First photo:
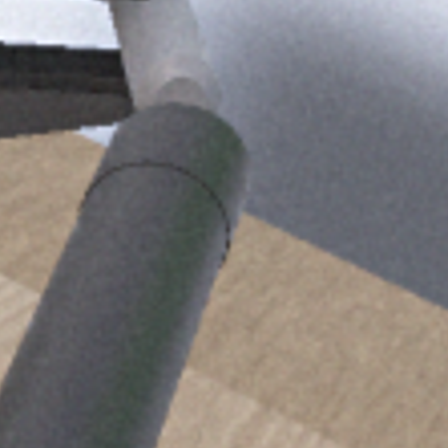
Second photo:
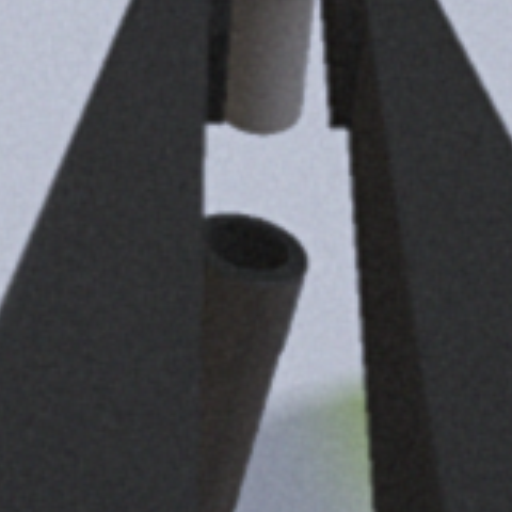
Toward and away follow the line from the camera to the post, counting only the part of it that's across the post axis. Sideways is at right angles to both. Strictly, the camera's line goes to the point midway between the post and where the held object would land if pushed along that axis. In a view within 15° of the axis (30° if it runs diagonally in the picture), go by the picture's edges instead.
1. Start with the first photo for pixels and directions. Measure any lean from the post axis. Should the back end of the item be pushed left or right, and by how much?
Right, 20°

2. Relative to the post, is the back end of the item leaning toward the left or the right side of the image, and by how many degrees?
Toward the left side, 20 degrees

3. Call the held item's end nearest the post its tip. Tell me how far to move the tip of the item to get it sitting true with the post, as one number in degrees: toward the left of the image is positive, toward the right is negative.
20°

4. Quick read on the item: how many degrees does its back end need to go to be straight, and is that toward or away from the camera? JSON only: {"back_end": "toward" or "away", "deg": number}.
{"back_end": "toward", "deg": 2}

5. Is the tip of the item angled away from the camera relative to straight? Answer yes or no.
no

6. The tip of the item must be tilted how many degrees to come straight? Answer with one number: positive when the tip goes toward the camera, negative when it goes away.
-2°

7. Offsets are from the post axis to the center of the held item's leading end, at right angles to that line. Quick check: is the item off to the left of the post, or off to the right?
It's off to the left.

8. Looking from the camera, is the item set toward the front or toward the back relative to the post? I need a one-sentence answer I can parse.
It is set toward the front.

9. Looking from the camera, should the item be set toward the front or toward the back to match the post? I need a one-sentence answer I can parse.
It should be set toward the back.

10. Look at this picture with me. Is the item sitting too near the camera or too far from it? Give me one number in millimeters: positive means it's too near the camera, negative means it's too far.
+0.8 mm
